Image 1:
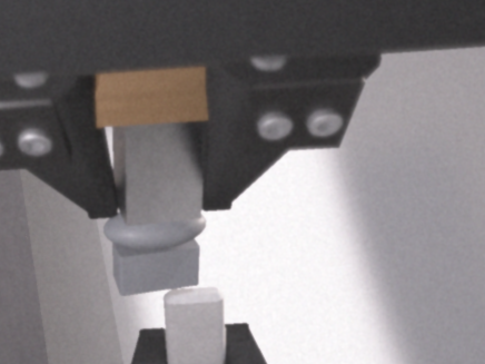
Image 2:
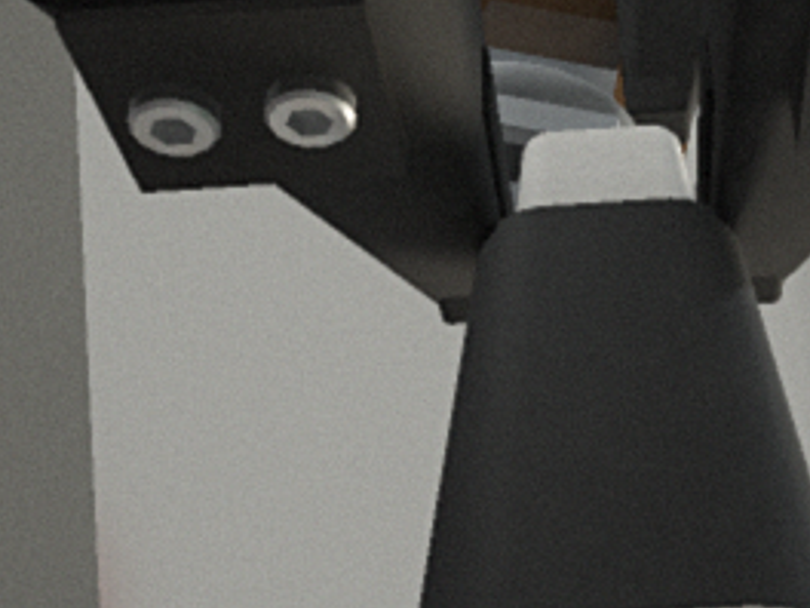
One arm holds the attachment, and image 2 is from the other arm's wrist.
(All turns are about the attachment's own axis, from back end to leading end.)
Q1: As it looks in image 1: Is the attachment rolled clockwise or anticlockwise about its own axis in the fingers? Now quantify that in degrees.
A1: 14° anticlockwise
